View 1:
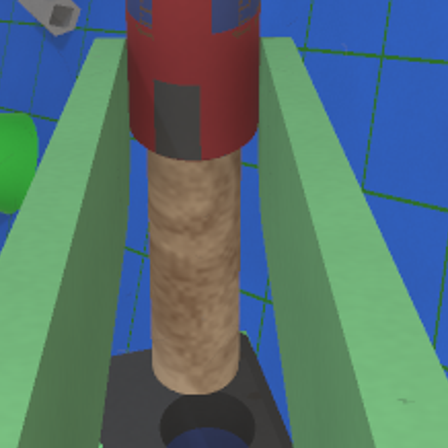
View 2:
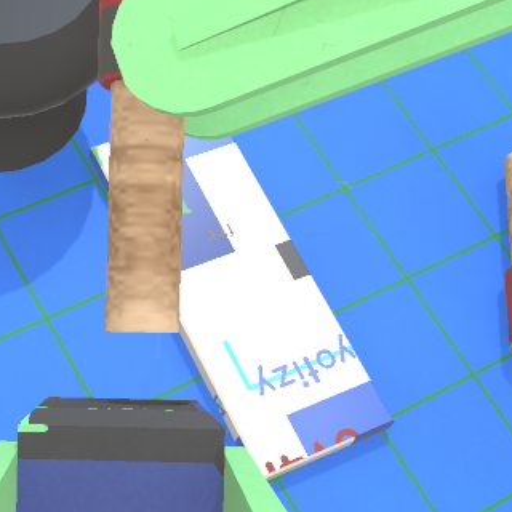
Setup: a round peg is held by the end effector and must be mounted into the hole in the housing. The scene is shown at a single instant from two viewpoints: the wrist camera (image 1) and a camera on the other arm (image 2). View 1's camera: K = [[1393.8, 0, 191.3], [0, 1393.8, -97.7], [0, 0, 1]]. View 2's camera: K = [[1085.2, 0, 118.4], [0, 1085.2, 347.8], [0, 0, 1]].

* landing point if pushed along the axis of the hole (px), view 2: (140, 403)
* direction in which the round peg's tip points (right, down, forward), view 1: [0.01, 0.90, 0.44]
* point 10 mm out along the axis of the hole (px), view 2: (149, 329)
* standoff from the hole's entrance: 9.6 mm
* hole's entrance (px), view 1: (207, 426)
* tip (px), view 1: (195, 362)
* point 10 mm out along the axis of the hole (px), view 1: (207, 363)
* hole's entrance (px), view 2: (147, 402)
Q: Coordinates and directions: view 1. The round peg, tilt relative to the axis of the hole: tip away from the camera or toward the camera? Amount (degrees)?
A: 0 degrees
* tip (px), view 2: (142, 332)
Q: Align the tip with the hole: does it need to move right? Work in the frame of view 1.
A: yes
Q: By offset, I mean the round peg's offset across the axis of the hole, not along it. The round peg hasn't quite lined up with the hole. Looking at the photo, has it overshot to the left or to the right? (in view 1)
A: It has overshot to the left.
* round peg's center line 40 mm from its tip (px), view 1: (193, 69)
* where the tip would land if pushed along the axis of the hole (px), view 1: (195, 422)
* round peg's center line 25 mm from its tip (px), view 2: (146, 146)
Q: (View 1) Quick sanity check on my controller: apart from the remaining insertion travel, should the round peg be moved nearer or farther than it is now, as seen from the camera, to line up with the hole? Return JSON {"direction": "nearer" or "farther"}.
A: {"direction": "nearer"}
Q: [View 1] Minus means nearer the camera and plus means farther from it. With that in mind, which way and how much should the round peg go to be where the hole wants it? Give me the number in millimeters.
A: -0.6 mm
